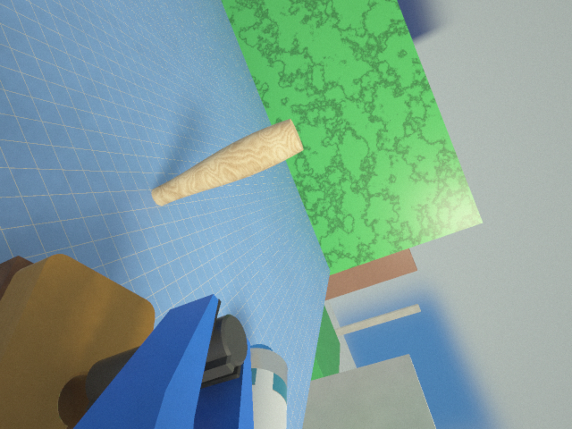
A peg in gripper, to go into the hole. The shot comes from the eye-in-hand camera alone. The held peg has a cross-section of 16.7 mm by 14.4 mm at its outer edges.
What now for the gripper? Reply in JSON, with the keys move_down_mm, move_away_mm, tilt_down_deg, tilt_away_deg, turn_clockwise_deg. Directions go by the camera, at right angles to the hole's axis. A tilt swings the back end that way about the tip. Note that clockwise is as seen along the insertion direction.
{"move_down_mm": 2.6, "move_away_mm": -2.2, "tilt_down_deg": 1, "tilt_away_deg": -1, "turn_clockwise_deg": -20}
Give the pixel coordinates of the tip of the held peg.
x=103, y=383
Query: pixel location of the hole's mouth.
x=82, y=399
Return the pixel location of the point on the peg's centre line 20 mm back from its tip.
x=155, y=365
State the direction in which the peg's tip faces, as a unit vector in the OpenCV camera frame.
[-0.91, 0.37, 0.19]
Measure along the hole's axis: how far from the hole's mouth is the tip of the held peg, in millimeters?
6.2 mm
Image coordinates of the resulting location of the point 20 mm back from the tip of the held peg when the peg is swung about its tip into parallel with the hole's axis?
x=155, y=367
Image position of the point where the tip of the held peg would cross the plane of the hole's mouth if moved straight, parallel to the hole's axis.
x=88, y=388
